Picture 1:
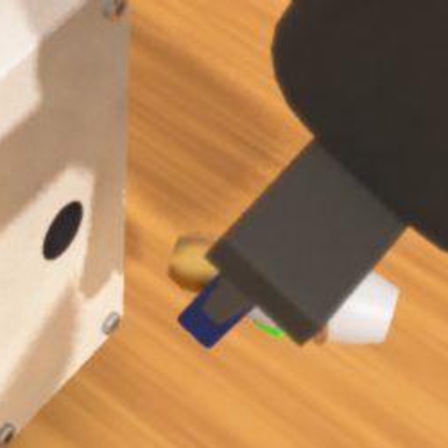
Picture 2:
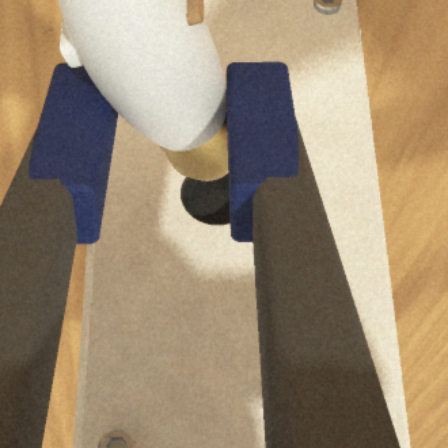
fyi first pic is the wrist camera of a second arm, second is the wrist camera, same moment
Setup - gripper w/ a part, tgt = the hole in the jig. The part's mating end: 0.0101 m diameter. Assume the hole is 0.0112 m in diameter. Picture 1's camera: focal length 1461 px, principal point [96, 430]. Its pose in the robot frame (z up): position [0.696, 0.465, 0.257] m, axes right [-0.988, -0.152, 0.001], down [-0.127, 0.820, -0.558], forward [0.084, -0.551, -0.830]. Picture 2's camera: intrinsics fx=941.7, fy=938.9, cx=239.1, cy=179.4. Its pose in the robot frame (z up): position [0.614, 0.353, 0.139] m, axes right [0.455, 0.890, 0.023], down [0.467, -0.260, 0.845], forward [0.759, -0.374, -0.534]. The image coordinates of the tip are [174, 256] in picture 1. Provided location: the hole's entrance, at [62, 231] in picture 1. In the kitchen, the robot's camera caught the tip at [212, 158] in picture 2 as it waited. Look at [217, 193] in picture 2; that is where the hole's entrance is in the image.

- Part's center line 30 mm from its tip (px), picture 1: [347, 303]
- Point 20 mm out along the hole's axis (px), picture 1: [153, 283]
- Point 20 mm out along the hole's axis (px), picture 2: [217, 120]
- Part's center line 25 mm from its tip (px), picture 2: [140, 37]
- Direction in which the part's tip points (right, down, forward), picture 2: [0.31, 0.54, 0.78]
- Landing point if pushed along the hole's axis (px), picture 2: [213, 240]
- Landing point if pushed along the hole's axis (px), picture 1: [64, 194]
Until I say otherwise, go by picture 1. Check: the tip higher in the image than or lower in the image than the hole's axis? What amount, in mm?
Higher, 5.7 mm
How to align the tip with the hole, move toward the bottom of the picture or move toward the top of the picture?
Down
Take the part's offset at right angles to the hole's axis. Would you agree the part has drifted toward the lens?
Yes
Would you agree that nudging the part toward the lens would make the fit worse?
Yes
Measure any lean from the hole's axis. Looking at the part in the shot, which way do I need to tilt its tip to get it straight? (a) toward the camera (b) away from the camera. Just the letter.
b
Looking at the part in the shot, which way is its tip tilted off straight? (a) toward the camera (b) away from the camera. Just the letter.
a
